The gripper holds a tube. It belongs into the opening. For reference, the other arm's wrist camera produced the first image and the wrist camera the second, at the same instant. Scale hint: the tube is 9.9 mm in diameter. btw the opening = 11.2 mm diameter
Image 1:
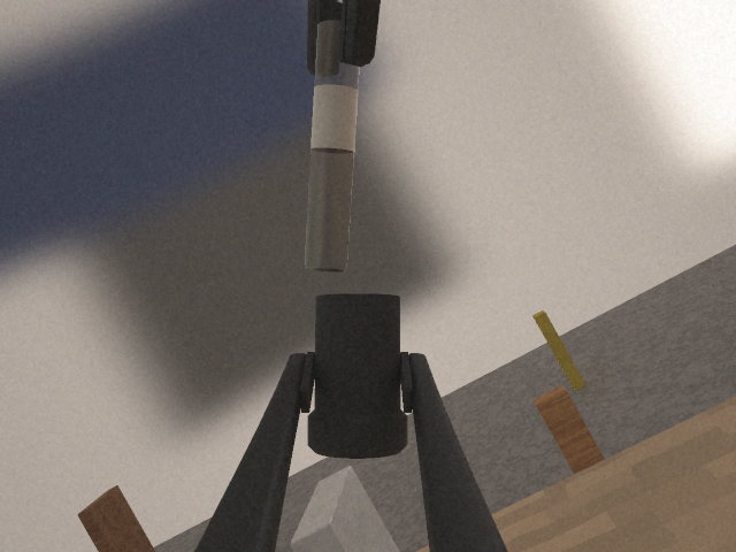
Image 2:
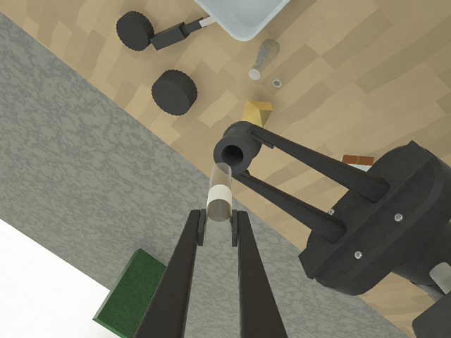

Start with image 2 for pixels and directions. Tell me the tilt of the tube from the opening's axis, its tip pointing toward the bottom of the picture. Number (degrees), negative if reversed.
-3

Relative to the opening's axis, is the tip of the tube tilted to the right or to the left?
Left

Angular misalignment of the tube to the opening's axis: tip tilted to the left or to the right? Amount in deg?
Left, 11°

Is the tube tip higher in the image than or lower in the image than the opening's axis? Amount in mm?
Lower, 6.2 mm

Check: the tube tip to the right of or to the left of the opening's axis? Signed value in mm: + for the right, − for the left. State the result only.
-4.2

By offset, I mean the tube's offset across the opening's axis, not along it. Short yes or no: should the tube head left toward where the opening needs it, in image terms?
No

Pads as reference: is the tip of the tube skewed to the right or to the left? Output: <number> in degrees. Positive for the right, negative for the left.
0

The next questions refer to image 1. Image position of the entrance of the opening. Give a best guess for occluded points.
(357, 296)

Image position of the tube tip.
(325, 269)

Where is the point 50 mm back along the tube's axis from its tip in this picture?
(338, 48)

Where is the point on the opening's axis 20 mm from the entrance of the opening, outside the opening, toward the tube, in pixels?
(358, 211)

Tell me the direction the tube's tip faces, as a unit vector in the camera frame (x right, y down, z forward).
[-0.06, 0.99, 0.09]

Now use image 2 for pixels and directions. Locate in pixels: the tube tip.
(221, 171)

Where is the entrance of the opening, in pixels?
(232, 155)

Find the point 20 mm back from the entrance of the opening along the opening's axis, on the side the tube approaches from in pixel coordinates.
(223, 168)

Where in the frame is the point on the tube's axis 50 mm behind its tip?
(218, 222)

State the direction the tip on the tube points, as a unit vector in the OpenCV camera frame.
[0.01, -0.37, 0.93]

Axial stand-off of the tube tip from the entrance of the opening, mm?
6.2 mm

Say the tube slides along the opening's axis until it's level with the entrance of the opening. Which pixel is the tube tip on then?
(224, 167)

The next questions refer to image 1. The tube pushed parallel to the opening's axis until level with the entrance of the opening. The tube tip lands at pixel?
(325, 296)

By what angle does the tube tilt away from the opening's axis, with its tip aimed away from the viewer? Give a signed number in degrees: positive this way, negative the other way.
11
